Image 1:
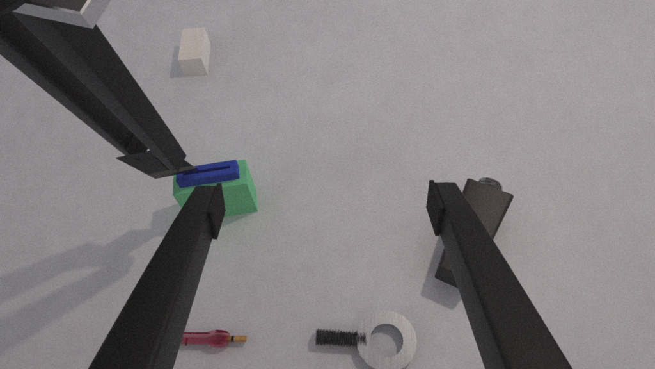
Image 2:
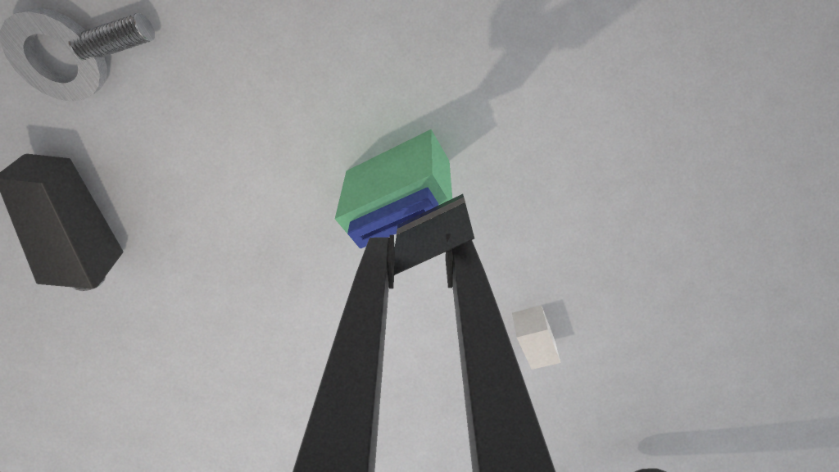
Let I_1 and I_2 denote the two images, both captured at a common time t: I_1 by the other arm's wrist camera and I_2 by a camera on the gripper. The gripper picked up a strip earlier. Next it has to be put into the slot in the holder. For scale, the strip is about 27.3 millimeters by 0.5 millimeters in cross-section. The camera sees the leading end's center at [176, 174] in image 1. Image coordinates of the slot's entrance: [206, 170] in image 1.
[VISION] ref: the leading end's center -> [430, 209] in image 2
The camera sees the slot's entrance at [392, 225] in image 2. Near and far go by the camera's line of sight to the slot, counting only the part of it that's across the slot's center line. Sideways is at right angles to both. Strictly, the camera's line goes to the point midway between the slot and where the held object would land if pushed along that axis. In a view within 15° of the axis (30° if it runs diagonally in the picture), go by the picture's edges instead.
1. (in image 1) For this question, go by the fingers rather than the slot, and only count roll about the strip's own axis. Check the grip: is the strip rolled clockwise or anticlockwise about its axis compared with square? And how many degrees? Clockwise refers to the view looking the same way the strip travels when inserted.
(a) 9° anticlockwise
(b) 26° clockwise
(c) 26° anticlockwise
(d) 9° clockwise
c
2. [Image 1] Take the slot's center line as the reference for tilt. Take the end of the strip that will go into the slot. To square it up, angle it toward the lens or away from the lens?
Toward the lens
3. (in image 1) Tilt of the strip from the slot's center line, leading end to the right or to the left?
Right
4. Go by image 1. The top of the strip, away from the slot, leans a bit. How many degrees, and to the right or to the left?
13° to the left
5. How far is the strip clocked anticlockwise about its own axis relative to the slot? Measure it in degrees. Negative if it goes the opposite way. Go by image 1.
-1
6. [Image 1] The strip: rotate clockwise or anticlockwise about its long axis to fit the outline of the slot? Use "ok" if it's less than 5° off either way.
ok
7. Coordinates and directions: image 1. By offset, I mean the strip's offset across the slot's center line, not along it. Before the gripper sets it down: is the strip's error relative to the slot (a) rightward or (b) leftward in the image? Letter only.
b
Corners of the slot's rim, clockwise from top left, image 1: [182, 172], [230, 165], [230, 168], [182, 175]
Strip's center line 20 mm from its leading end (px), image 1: [160, 164]
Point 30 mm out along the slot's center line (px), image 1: [191, 140]
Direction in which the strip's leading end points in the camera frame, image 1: [0.15, 0.25, 0.96]
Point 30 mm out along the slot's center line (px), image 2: [387, 280]
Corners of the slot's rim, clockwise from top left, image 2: [360, 236], [423, 209], [425, 212], [362, 239]
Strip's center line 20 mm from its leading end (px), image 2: [430, 230]
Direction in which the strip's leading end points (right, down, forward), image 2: [0.00, -0.39, 0.92]
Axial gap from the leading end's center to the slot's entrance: 2.0 mm
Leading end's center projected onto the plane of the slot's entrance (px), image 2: [430, 206]
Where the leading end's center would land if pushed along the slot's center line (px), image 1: [178, 176]
